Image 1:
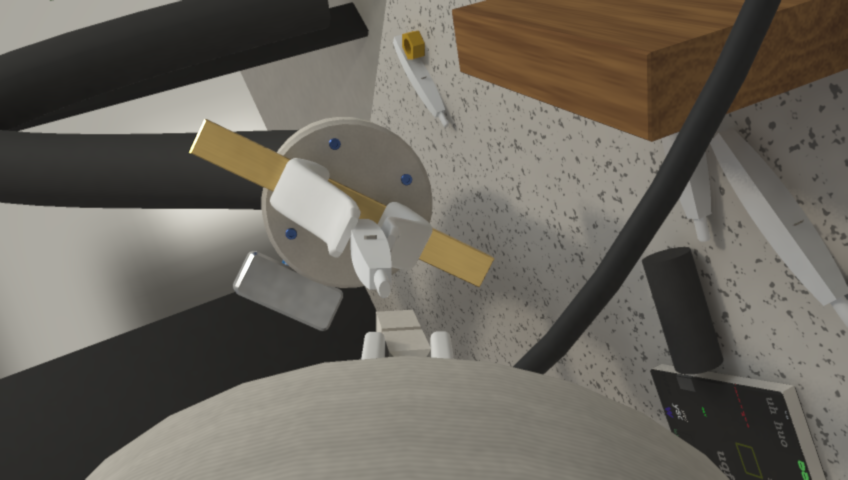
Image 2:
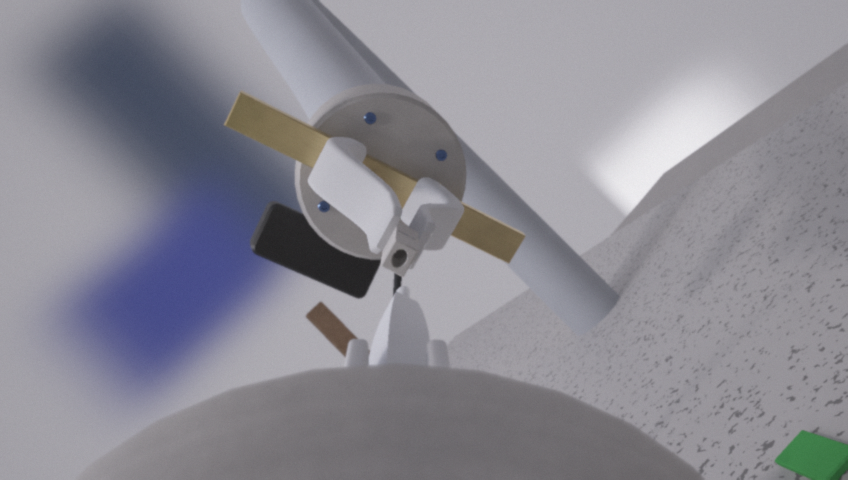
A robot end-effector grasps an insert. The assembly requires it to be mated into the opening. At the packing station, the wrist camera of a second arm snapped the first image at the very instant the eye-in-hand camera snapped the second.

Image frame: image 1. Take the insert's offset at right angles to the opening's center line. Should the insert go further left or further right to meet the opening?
left
